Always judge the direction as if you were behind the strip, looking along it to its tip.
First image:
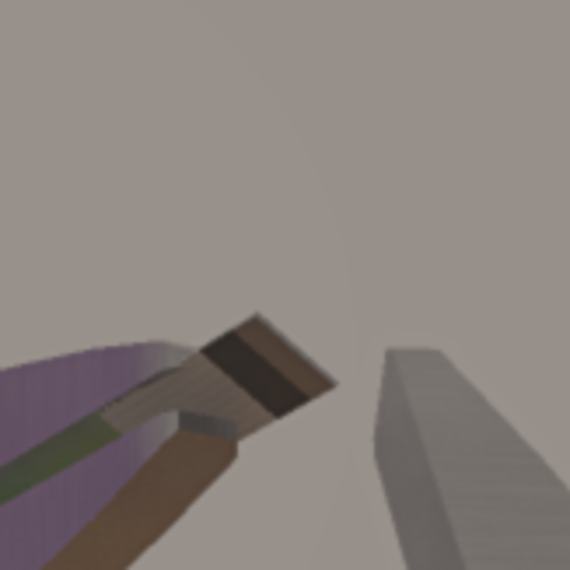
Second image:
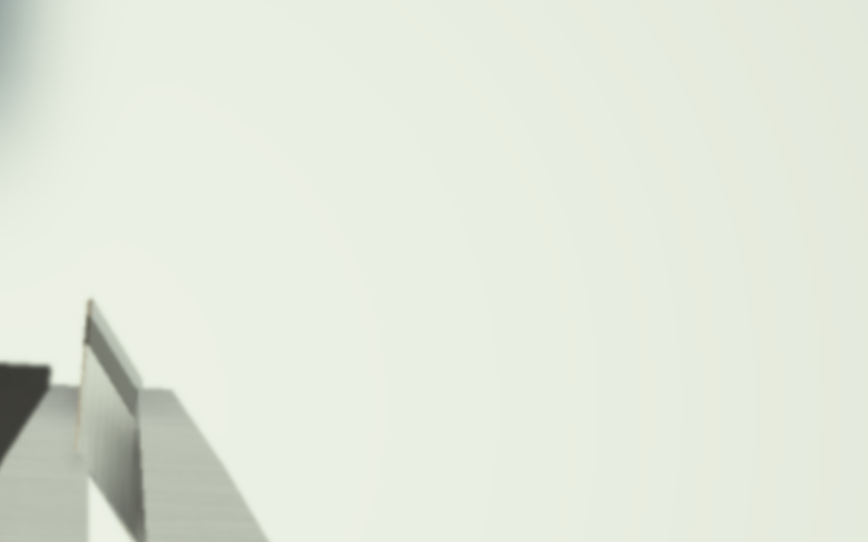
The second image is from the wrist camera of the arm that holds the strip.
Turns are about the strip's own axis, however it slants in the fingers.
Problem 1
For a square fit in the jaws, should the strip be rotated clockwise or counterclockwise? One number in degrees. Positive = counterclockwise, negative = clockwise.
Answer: -31.8
